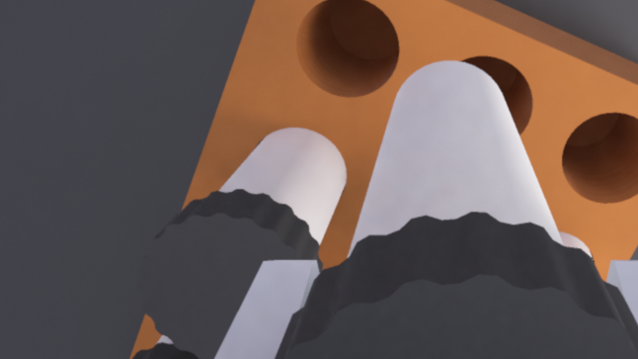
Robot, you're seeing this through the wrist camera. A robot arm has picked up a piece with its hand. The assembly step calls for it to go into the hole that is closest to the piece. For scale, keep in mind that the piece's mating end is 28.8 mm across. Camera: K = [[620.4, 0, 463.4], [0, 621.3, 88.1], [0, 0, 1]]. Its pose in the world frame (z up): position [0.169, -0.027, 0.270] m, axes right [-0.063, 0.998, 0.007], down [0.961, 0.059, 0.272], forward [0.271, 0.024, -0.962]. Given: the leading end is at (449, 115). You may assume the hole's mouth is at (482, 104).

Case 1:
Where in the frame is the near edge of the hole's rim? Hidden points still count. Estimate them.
(481, 56)

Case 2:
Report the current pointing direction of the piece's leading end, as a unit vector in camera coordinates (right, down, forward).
[-0.04, -0.22, 0.97]

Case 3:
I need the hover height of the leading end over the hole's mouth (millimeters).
24.4 mm

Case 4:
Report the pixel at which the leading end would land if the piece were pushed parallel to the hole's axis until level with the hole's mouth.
(450, 89)

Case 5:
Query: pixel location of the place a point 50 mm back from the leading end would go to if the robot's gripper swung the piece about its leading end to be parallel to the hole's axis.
(445, 205)

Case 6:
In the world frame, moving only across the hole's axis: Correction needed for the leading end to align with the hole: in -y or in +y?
+y

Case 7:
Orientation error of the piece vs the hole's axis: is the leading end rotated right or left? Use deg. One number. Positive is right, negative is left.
-1.7

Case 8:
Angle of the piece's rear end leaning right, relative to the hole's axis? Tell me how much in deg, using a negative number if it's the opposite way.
1.7

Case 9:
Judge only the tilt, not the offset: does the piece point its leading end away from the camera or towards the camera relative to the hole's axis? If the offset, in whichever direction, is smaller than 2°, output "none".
away

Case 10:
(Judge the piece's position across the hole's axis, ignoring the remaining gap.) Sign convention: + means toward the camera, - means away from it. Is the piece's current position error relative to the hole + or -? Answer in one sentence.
The error is +.

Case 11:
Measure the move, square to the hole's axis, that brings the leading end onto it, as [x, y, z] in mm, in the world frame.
[4.1, 9.6, 0.0]

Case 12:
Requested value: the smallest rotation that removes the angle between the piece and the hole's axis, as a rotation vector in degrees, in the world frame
[1, 3, 0]

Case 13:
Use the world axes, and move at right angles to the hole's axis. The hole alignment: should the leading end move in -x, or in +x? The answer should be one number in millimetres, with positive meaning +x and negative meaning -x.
4.1

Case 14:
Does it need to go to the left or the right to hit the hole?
right

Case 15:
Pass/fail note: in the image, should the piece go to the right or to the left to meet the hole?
To the right
